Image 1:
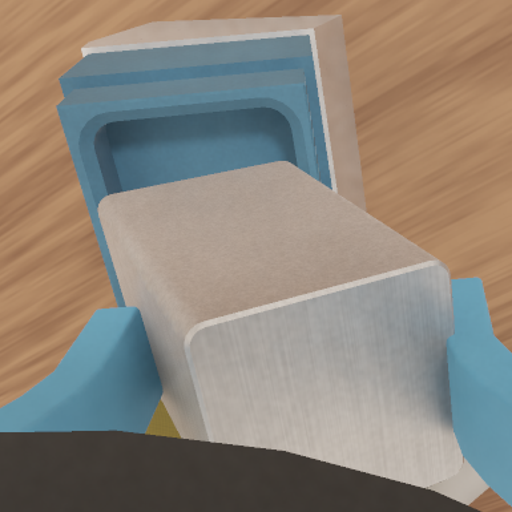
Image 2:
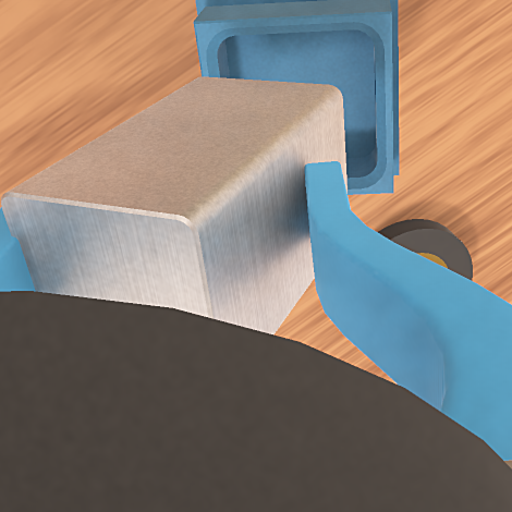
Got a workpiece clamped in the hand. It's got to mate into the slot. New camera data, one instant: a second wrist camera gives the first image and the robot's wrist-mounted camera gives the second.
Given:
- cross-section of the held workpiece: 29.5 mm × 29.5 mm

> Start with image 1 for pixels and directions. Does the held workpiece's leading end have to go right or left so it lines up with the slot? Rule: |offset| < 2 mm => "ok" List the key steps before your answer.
Tip at (219,270), slot at (209,212)
Gap along the axis ≈ 26.3 mm
Pushed straight in, it lands at (229,215)
Its miss has a component of 19.8 px right
Scale that way ≈ 5.85 px/mm
Offset = 19.8 / 5.85 = 3.4 mm
Answer: Left
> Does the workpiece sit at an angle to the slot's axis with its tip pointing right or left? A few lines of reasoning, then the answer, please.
Tip at (219,270)
50 mm back along its center line: (343,411)
If it were straight, that would be at (189,447)
The difference has a component of 143.8 px right
At about 9.4 px/mm, that's 143.8 / 9.4 = 15.3 mm
Its rear end leans asin(15.3 / 50) = 18° that way, so its tip points left
Answer: Left
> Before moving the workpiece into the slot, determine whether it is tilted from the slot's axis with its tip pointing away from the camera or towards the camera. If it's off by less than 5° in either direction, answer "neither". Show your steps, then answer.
Tip at (219,270)
50 mm back along its center line: (343,411)
If it were straight, that would be at (189,447)
The difference has a component of 49.2 px towards the camera
At about 7.84 px/mm, that's 49.2 / 7.84 = 6.3 mm
Its rear end leans asin(6.3 / 50) = 7° that way, so its tip points away from the camera
Answer: Away
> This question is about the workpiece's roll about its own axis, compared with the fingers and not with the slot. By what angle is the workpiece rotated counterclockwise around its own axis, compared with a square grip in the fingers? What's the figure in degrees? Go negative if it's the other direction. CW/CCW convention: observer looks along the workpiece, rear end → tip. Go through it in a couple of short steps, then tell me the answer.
Across its tip, its midline runs from (125,293) to (306,248)
Square in the fingers, that would run from (125,293) to (306,248)
So it's rolled about 0°
Answer: 0
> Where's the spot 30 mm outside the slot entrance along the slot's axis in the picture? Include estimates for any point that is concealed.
(194,276)
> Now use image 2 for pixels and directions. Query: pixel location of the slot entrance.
(299,113)
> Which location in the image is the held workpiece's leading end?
(273,157)
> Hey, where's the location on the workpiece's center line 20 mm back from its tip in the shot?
(222,204)
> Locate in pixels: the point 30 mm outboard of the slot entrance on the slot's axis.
(289,169)
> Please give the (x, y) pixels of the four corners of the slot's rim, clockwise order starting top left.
(212,39), (374,31), (378,180), (233,186)
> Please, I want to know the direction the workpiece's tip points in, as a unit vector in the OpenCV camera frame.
[0.35, -0.52, 0.78]
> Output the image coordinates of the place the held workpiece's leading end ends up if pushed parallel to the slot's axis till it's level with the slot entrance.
(284,109)
